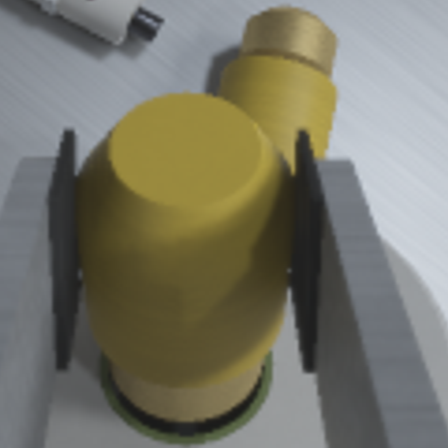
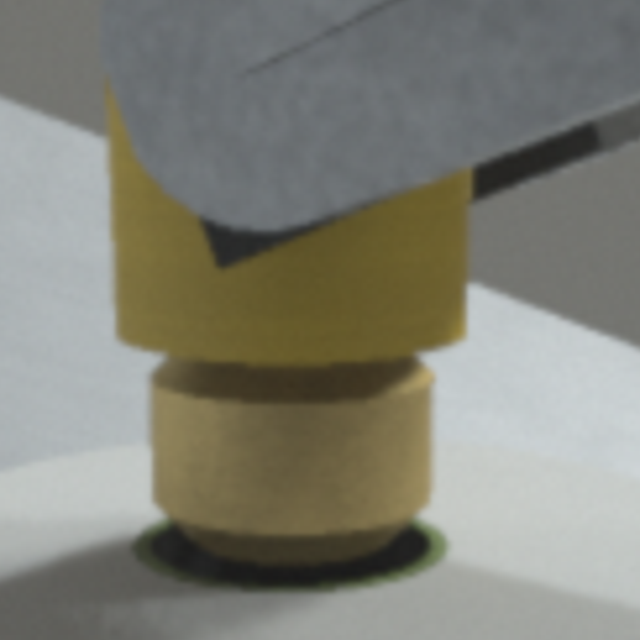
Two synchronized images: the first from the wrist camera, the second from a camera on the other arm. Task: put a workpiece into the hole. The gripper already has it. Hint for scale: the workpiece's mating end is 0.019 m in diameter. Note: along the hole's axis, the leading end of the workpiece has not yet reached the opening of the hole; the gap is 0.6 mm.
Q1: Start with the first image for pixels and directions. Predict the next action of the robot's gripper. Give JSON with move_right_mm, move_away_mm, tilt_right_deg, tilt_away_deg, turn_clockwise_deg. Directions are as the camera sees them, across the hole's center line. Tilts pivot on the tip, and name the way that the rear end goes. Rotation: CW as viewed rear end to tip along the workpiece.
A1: {"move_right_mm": 0.0, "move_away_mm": 0.2, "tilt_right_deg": 0, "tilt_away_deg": 0, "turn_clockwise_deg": 0}
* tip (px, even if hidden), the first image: (186, 362)
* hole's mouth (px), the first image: (186, 363)
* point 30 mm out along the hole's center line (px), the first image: (186, 214)
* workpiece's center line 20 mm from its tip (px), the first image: (185, 267)
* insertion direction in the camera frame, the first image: [0.00, 0.71, 0.71]
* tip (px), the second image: (292, 534)
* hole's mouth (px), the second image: (290, 542)
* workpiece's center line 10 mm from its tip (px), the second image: (291, 391)
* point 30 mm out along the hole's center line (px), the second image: (288, 87)
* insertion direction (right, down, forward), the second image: [0.00, 0.95, 0.31]
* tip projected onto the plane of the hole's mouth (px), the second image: (292, 543)
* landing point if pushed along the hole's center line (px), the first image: (186, 364)

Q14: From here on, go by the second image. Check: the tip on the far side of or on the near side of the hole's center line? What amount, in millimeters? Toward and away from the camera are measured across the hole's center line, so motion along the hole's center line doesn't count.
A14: near side, 0.1 mm

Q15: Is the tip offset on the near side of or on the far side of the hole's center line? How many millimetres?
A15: near side, 0.1 mm

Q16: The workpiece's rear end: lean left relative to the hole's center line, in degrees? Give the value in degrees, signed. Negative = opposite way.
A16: 0
